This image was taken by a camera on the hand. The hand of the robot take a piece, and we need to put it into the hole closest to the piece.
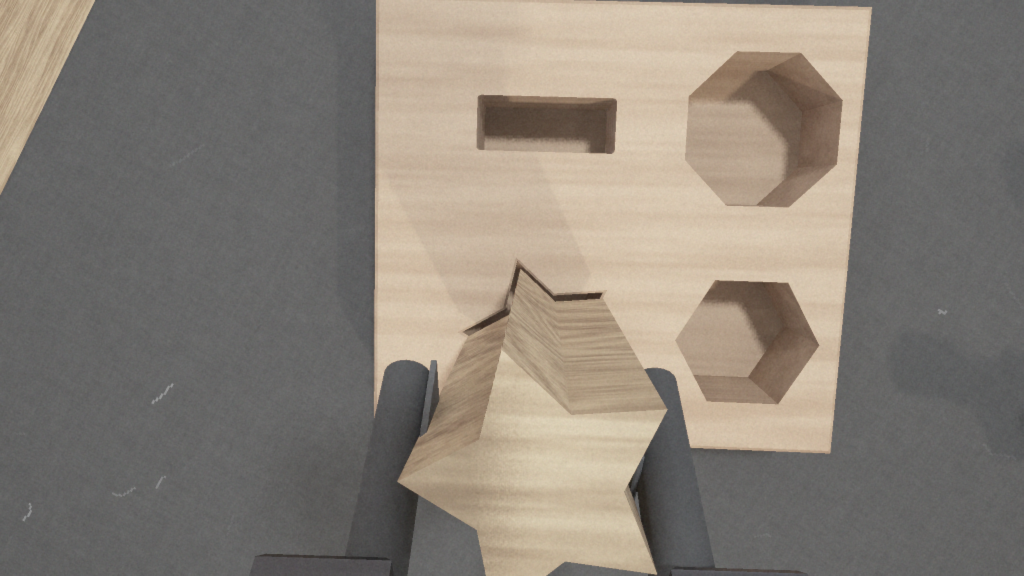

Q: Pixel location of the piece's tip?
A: (541, 339)
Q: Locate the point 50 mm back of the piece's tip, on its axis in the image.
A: (541, 388)
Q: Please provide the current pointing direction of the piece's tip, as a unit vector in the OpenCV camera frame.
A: [0.04, -0.13, 0.99]
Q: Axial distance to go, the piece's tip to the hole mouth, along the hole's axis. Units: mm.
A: Unclear from nearly end-on: about 0 to 20 mm. A look from the side would settle it.
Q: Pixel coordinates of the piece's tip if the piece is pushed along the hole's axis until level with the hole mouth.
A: (541, 335)
